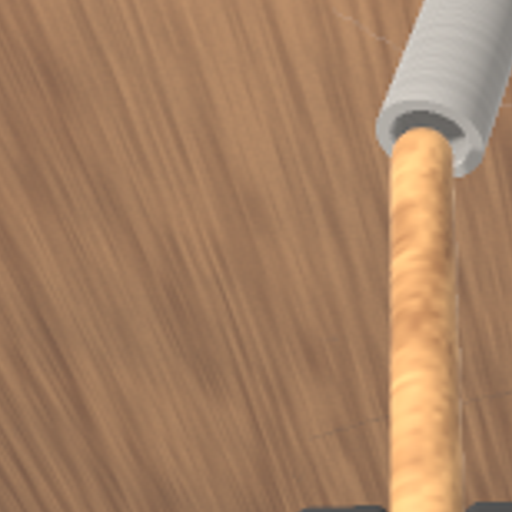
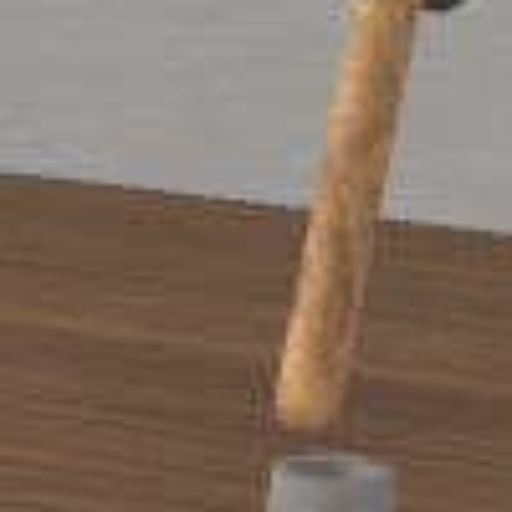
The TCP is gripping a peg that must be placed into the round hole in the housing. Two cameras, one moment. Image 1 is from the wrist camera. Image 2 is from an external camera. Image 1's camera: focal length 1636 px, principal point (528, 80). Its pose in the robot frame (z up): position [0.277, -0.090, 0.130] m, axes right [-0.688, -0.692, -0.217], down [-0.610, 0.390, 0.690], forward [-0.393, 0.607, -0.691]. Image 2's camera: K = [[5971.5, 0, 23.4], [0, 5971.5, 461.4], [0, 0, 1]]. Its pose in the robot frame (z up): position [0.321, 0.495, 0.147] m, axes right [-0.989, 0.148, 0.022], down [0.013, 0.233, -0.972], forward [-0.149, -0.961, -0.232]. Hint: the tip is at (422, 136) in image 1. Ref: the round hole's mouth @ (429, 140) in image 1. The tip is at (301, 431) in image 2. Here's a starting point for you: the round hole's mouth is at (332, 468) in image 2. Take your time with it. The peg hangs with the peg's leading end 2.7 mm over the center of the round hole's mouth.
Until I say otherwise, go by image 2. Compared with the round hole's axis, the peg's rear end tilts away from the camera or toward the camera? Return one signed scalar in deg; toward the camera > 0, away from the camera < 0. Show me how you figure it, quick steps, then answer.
If it were straight, the peg would be seen about 77° from end-on
It's seen about 90° from end-on
Its rear end leans 90 - 77 = 13° away from the camera, so its tip points toward the camera
Final answer: -13
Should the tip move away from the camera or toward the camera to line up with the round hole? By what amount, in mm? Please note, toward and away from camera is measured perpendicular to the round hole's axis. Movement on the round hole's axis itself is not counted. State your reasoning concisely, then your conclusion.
Image 2: tip at (301, 431), round hole at (332, 468)
Image 1: tip at (422, 136), round hole at (429, 140)
Let g be the gap along the axis, d the offset away from image 2's camera, and s the offset to the right in image 2
s ≈ -2.7 mm
In image 2 it looks 3.0 mm out along the axis: 0.97 g + 0.23 d = 3.0
In image 1 it looks -0.1 mm out along the axis: 0.76 g - 0.49 d + 0.43 s = -0.1
Solving: g = 2.6 mm, d = 1.9 mm
Final answer: Toward, 1.9 mm
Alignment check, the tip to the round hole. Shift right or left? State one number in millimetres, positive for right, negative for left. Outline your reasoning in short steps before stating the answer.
Tip at (301, 431), round hole at (332, 468)
Gap along the axis ≈ 2.7 mm
Pushed straight in, it lands at (300, 461)
Its miss has a component of 32.3 px left
Scale that way ≈ 11.77 px/mm
Offset = 32.3 / 11.77 = 2.7 mm
Final answer: +2.7
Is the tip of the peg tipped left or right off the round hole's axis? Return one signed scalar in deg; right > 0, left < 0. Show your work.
Tip at (301, 431)
30 mm back along its center line: (371, 85)
If it were straight, that would be at (313, 83)
The difference has a component of 58.2 px right
At about 11.85 px/mm, that's 58.2 / 11.85 = 4.9 mm
Its rear end leans asin(4.9 / 30) = 9° that way, so its tip points left
Final answer: -9
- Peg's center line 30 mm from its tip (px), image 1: (426, 422)
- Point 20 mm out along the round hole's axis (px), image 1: (368, 309)
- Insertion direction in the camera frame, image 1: [0.22, -0.69, 0.69]
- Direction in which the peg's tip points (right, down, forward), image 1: [-0.06, -0.72, 0.69]
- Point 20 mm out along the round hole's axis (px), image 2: (340, 237)
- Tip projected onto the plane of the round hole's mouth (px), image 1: (429, 115)
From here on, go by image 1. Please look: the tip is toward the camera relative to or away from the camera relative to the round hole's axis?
Toward
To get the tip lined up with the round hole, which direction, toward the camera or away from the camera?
Away
